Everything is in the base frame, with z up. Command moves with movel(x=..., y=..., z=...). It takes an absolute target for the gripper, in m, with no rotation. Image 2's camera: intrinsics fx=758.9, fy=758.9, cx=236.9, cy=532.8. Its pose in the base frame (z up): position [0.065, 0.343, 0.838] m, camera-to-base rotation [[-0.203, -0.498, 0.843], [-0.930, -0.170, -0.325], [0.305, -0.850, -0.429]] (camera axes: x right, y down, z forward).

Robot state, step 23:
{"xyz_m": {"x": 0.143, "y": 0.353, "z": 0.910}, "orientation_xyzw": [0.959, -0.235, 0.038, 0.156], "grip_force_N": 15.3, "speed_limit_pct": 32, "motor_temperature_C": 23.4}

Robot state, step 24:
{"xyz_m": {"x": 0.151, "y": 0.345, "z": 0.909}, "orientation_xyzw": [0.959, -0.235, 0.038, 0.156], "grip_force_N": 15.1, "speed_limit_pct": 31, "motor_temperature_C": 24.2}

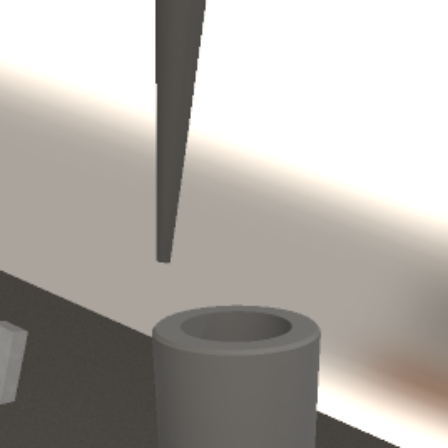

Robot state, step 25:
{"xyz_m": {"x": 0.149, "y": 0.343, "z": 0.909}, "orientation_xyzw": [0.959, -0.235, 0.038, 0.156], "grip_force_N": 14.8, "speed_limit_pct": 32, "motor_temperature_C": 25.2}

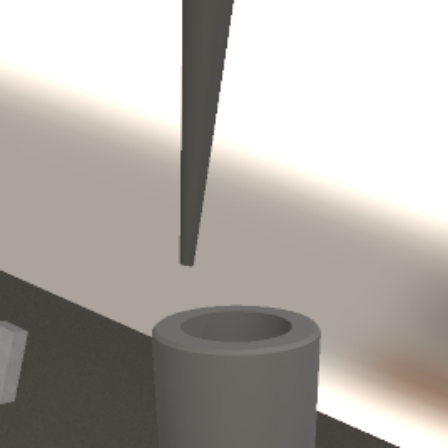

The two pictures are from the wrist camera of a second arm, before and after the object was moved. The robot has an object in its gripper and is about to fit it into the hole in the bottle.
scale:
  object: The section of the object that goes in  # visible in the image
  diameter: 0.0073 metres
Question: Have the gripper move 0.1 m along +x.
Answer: movel(x=0.249, y=0.343, z=0.909)

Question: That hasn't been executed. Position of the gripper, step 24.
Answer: {"x": 0.151, "y": 0.345, "z": 0.909}
